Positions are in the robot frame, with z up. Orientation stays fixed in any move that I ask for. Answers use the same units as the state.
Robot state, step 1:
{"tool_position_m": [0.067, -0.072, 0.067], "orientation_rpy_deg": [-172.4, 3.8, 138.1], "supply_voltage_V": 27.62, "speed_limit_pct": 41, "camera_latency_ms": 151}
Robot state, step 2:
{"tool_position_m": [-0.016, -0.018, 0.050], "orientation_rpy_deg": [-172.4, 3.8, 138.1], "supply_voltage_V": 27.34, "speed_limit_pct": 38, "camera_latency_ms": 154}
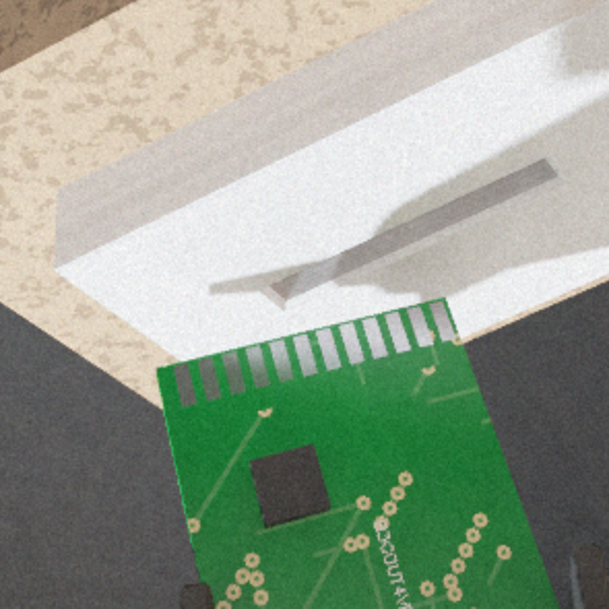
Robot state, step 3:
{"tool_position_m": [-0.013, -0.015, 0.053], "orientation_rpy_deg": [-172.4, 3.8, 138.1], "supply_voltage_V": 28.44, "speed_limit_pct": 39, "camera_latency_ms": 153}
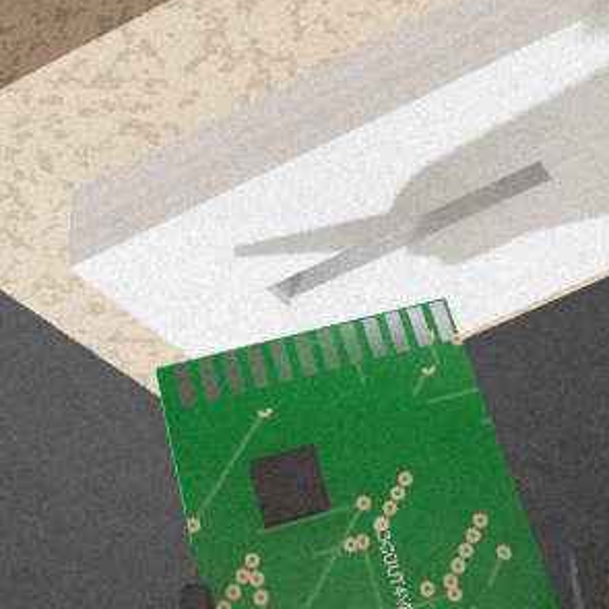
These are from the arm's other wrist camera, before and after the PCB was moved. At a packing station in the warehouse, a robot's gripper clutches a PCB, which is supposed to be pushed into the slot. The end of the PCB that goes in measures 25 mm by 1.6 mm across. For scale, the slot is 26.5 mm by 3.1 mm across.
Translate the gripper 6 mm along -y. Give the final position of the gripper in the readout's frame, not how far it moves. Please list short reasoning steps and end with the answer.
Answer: Now at [-0.013, -0.015, 0.053]
Move by [0.000, -0.006, 0.000]
x: -0.013 + 0.000 = -0.013
y: -0.015 - 0.006 = -0.021
z: 0.053 + 0.000 = 0.053
Final answer: [-0.013, -0.021, 0.053]
